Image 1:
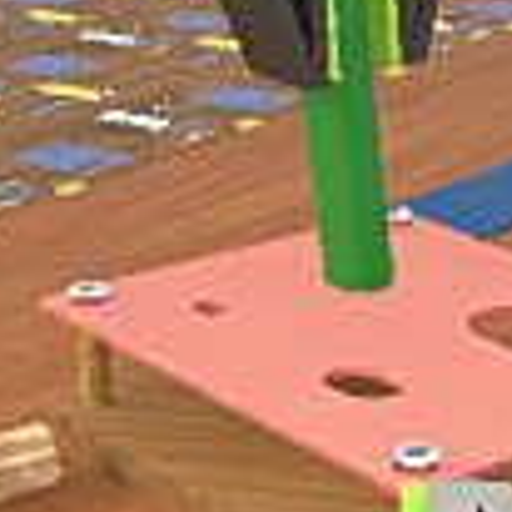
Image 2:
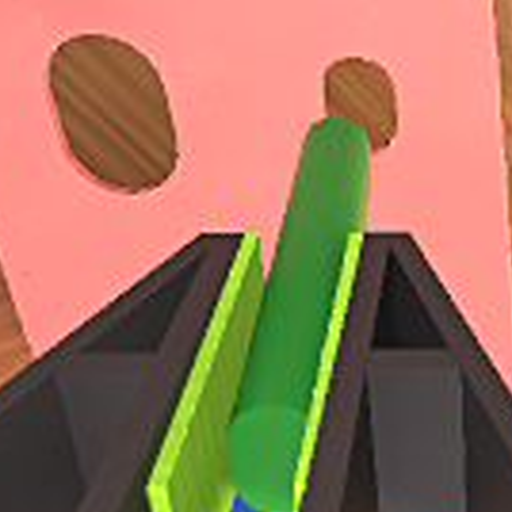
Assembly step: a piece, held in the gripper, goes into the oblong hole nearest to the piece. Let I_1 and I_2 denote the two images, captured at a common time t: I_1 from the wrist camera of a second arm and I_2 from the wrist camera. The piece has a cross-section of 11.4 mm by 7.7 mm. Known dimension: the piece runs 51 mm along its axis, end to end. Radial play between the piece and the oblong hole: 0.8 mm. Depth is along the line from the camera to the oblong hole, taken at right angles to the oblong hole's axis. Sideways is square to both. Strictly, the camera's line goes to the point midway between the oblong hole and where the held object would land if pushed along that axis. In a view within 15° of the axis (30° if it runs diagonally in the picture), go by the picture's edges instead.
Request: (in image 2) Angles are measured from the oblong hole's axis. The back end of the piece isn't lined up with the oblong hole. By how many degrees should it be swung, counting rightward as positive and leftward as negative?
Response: -6°
